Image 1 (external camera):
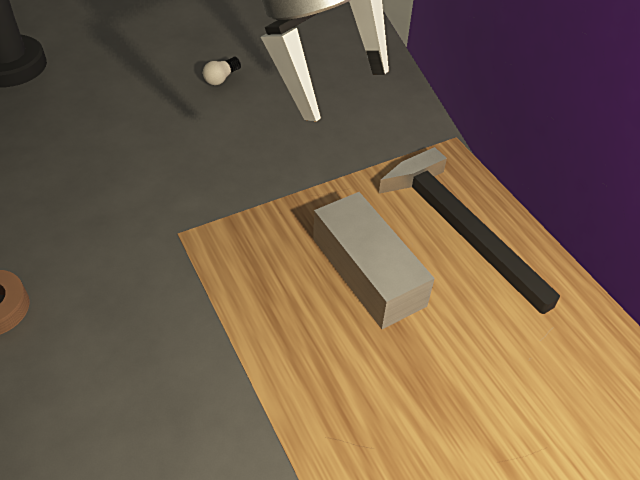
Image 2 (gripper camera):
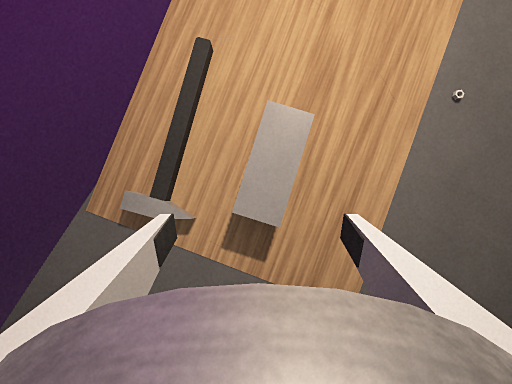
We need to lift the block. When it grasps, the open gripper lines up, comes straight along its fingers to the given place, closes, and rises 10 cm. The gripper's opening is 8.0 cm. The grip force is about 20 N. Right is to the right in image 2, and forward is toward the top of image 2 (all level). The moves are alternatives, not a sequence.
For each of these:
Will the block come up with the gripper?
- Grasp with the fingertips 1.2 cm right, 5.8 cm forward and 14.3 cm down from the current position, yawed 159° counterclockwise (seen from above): Yes.
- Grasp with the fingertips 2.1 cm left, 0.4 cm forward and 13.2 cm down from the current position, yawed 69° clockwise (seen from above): No.
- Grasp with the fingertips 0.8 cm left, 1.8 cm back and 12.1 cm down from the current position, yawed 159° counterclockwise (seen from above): No.
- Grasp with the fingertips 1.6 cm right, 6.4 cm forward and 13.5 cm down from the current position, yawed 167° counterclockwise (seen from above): Yes.
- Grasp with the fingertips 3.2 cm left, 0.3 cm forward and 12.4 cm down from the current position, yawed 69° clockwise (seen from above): No.
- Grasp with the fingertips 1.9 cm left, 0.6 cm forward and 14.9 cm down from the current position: No.
